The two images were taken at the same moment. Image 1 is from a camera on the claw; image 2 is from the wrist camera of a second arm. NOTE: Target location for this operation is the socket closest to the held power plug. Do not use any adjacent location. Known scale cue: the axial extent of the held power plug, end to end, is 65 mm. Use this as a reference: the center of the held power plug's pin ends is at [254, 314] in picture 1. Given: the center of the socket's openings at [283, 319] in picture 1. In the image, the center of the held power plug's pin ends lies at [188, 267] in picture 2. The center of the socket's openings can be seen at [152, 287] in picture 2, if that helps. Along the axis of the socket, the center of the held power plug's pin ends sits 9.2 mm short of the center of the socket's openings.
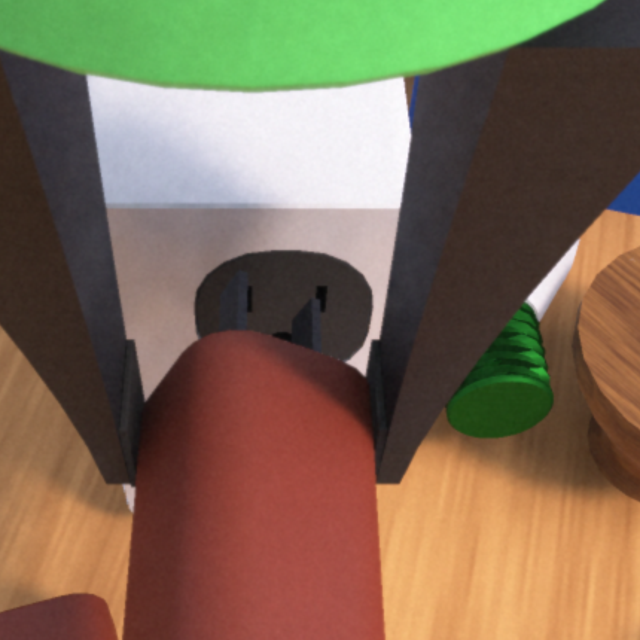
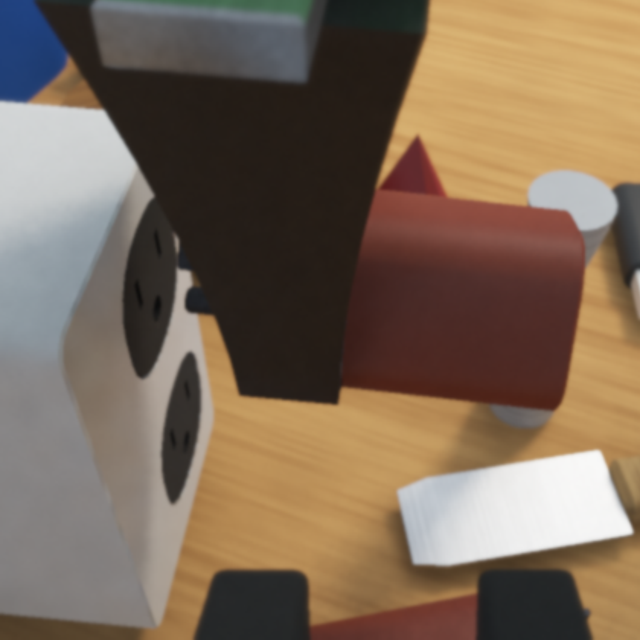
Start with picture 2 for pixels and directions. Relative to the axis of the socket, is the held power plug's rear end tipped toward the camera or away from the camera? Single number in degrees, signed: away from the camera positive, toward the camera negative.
0

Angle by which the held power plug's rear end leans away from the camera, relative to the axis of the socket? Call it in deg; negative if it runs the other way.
0

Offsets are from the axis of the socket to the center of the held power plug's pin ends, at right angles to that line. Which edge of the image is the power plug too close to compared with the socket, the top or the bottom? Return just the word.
top

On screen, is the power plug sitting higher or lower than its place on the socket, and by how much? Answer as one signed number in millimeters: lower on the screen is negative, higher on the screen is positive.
+4.1 mm

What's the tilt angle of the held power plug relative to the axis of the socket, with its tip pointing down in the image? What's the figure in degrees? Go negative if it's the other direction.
-1

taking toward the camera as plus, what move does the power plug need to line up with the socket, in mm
-12.2 mm

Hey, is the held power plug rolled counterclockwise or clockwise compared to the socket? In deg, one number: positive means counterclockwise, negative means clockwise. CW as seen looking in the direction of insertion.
-28
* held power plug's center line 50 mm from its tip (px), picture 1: [250, 606]
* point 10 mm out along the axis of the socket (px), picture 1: [283, 364]
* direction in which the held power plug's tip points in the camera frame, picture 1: [0.01, -0.87, 0.49]
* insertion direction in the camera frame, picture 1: [0.00, -0.86, 0.50]
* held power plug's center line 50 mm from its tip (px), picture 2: [477, 299]
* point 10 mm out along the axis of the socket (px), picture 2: [206, 292]
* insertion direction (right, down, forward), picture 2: [-1.00, -0.09, 0.02]
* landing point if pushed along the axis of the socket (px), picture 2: [135, 262]
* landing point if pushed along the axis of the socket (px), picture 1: [254, 271]
